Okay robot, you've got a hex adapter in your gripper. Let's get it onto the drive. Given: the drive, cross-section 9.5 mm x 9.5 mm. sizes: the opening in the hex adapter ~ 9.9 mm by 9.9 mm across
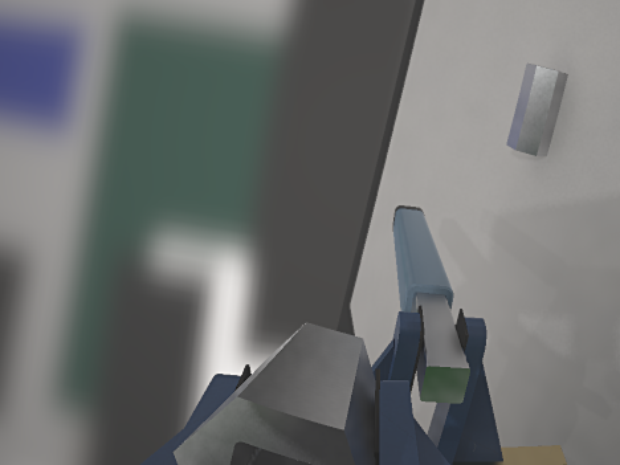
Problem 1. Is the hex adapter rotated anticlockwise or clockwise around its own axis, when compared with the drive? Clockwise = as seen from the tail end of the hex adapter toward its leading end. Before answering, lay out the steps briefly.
Across its leading end, its midline runs from [270, 359] to [374, 389]
Matched to the drive, that would run from [269, 366] to [376, 383]
So it's rolled about 8° clockwise
=> clockwise
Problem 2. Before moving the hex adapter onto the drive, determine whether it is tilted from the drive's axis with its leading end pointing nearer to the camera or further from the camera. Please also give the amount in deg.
16 degrees further
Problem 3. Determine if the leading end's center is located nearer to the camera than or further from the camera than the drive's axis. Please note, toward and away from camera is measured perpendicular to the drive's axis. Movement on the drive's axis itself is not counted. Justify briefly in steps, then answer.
Leading end at [322, 375], drive at [445, 385]
Gap along the axis ≈ 3.2 mm
Pushed straight on, it lands at [323, 367]
Its miss has a component of 19.6 px nearer to the camera
Scale that way ≈ 3.84 px/mm
Offset = 19.6 / 3.84 = 5.1 mm
=> nearer
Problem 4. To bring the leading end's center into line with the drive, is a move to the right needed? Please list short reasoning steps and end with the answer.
Leading end at [322, 375], drive at [445, 385]
Gap along the axis ≈ 3.2 mm
Pushed straight on, it lands at [323, 367]
Its miss has a component of 121.5 px to the left
Scale that way ≈ 4.8 px/mm
Offset = 121.5 / 4.8 = 25.3 mm
=> yes
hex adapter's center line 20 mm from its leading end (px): [306, 410]
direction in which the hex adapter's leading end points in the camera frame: [0.01, 0.19, 0.98]
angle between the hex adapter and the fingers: 22 degrees
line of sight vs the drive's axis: 35 degrees
